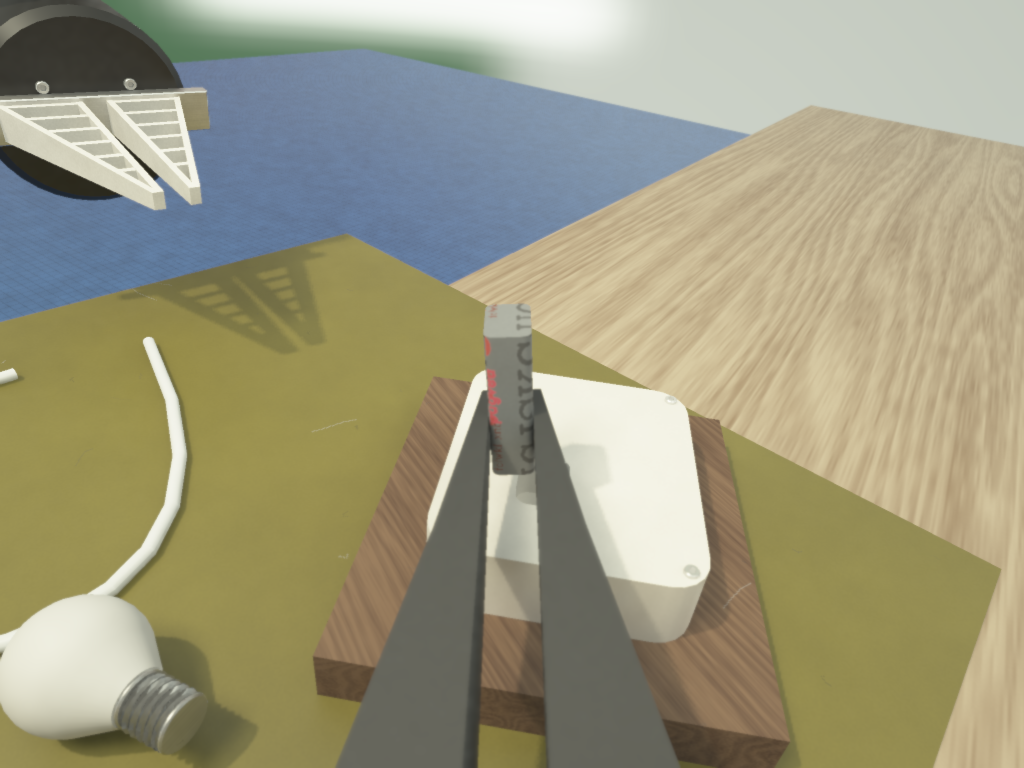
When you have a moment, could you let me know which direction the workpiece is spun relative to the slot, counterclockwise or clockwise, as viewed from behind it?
Counterclockwise

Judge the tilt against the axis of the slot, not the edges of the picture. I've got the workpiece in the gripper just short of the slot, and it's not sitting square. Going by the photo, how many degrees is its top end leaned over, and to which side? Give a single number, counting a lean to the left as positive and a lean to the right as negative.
8°

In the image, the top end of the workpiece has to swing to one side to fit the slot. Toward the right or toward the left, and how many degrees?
Toward the right, 8°

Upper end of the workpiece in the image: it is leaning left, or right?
left

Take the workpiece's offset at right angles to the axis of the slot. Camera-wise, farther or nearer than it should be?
Nearer

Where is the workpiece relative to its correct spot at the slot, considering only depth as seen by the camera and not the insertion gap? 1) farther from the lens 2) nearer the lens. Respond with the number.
2

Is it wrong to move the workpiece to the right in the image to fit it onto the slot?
No

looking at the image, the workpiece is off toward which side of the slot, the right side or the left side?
the left side
